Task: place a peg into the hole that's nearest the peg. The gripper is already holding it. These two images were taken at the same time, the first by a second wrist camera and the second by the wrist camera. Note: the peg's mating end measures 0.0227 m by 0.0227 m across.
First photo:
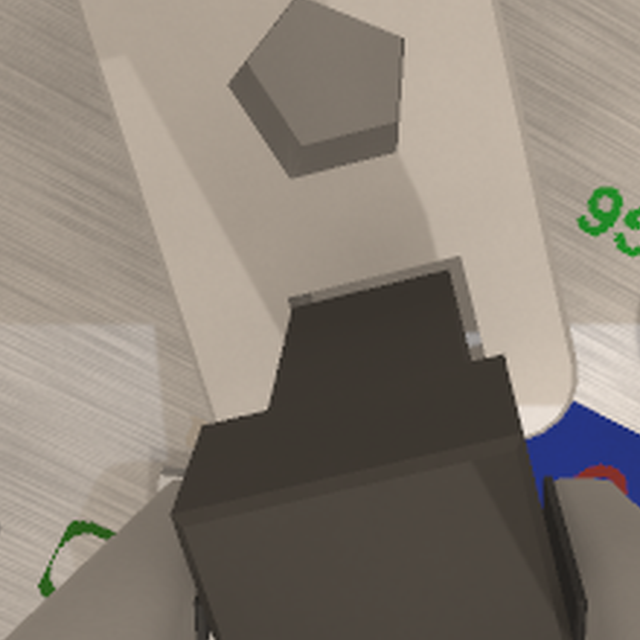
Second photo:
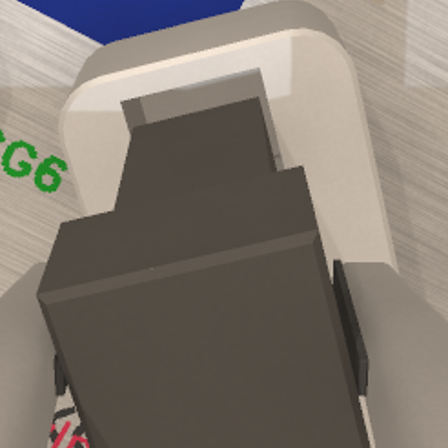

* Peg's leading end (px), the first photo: (390, 362)
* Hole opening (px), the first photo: (395, 358)
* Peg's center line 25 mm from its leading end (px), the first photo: (390, 431)
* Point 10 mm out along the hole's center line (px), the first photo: (395, 382)
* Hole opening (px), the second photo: (207, 150)
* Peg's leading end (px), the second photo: (211, 171)
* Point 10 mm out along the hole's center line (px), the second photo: (207, 169)
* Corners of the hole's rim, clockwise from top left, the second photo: (120, 101), (259, 67), (291, 197), (158, 229)
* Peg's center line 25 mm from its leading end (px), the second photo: (211, 226)
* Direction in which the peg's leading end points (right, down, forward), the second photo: [0.00, -0.35, 0.94]
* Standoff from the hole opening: 6.2 mm
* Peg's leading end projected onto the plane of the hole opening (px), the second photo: (211, 159)
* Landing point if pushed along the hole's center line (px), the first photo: (390, 347)
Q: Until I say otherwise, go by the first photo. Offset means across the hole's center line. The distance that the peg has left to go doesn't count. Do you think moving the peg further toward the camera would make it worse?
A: Yes
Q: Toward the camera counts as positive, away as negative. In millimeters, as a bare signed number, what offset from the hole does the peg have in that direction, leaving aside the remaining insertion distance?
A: 1.7
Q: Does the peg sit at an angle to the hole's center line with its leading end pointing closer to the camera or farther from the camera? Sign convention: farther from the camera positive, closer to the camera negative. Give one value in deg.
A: 0
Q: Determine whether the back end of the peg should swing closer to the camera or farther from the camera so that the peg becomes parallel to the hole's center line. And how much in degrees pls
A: 0°
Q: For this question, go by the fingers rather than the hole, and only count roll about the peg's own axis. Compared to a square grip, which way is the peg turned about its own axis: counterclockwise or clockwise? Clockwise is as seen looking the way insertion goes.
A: Counterclockwise
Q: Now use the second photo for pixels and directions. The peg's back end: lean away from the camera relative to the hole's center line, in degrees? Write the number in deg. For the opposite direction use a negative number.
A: 0
